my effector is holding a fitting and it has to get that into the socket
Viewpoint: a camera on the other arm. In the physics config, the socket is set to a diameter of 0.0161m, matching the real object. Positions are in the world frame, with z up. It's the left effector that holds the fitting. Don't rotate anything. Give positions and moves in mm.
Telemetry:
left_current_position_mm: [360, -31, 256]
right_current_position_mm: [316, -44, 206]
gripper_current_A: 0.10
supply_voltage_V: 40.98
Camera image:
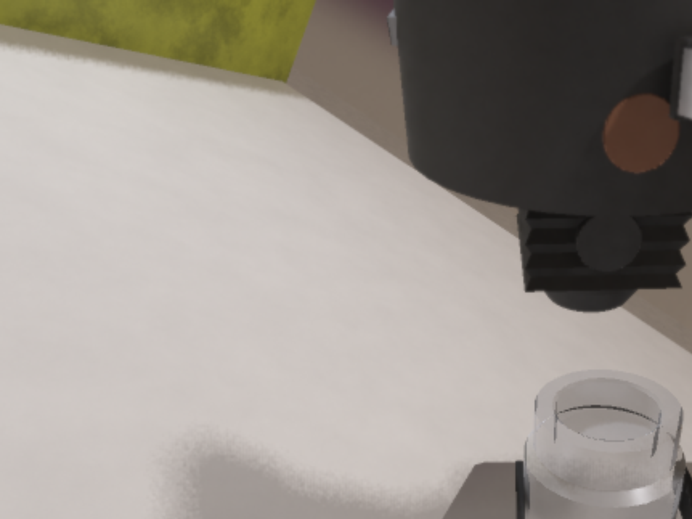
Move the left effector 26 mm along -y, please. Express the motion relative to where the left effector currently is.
[0, -26, 0]

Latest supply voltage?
40.98 V
